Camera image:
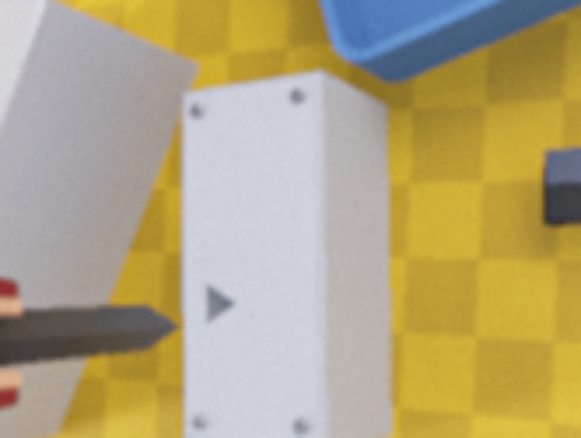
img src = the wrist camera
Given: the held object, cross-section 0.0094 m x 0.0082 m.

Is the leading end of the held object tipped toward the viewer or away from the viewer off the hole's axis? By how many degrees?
Away, 2.6°

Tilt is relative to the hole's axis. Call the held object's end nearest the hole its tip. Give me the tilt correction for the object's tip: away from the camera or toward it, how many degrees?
Toward the camera, 2.6°

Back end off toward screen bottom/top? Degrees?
Toward screen bottom, 2.5°

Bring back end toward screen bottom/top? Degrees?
Toward screen top, 2.5°

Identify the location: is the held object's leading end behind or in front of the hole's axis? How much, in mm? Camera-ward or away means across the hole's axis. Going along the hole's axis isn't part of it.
In front, 9.0 mm
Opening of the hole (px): (215, 304)
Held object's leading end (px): (158, 327)
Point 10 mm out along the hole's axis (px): (191, 303)
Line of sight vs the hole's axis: 33.5°
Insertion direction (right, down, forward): [0.46, 0.04, 0.89]
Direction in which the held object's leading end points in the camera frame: [0.42, -0.01, 0.91]
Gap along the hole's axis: 33.8 mm
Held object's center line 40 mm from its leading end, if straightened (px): (8, 327)
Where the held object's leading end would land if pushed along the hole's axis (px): (247, 326)
